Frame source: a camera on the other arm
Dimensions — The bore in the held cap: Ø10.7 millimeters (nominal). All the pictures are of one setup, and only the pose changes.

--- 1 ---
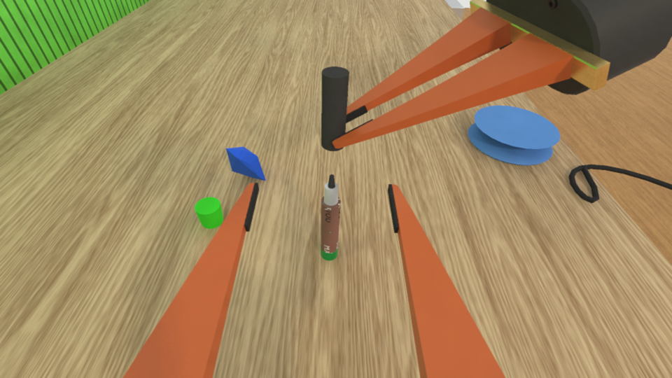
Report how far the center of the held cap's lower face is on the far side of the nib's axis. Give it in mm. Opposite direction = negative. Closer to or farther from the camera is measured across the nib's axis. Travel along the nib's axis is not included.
0.0
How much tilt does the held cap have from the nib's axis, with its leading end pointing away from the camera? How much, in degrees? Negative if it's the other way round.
0.0
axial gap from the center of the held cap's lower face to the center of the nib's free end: 25.1 mm

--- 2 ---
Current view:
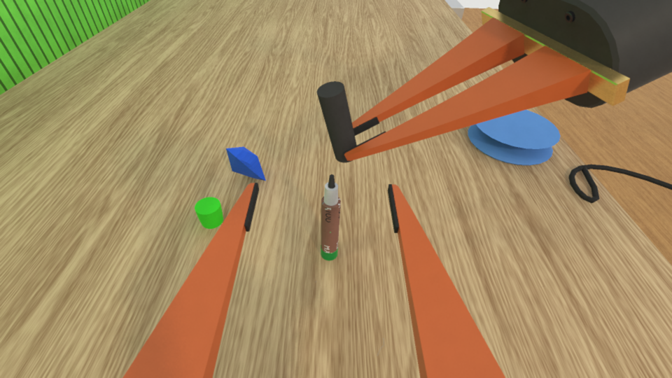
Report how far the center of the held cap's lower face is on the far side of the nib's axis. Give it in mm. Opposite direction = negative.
-5.1
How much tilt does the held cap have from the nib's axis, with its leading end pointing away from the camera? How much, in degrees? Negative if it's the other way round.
6.0
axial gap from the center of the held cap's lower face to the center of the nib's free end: 21.9 mm

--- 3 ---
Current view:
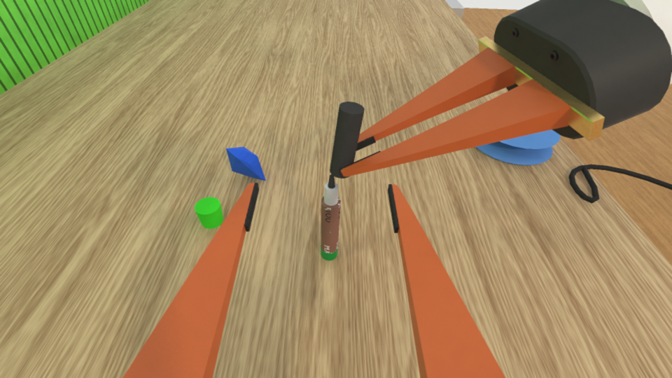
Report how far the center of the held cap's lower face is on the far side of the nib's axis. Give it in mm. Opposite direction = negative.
-2.3
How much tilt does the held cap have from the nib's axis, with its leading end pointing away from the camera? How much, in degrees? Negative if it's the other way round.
-1.6
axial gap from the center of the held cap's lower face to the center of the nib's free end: 5.9 mm

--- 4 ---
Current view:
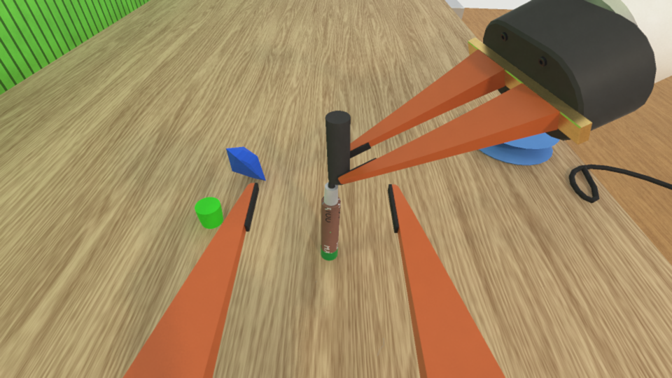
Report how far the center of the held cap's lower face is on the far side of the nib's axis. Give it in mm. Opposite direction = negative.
-2.6
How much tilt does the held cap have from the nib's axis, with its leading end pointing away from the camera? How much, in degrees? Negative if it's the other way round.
0.2
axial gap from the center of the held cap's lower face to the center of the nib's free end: 0.5 mm

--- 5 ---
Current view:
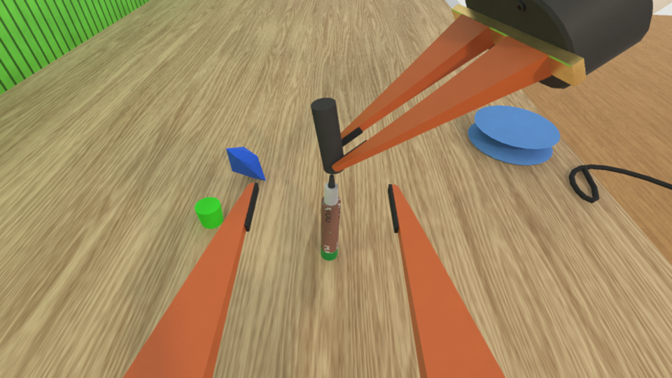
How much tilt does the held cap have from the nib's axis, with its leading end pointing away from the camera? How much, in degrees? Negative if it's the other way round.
-0.6
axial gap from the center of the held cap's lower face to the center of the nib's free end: 7.2 mm

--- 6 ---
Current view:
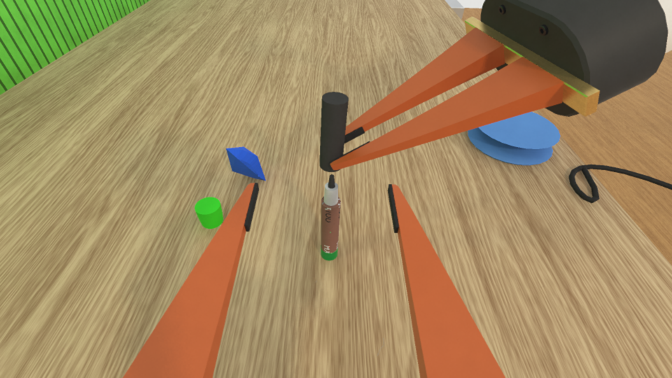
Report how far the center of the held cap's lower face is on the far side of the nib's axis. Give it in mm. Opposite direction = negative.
-5.2
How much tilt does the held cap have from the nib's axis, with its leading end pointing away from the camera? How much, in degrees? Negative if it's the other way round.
-0.4
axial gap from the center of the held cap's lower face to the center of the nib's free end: 13.1 mm

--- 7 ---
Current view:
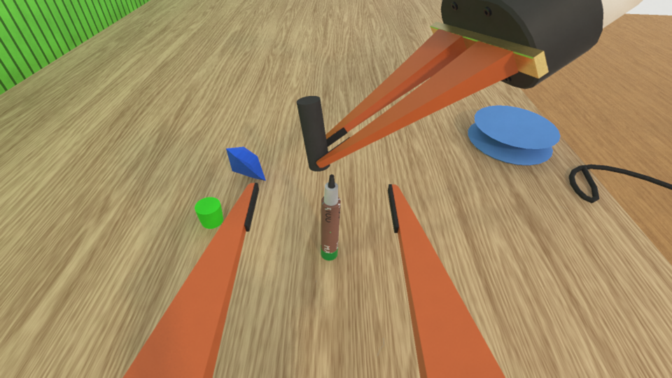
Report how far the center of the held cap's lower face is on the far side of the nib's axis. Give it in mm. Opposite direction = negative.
5.9
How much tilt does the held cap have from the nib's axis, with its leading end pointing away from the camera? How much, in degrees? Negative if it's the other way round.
-8.1
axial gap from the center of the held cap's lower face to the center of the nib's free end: 3.4 mm
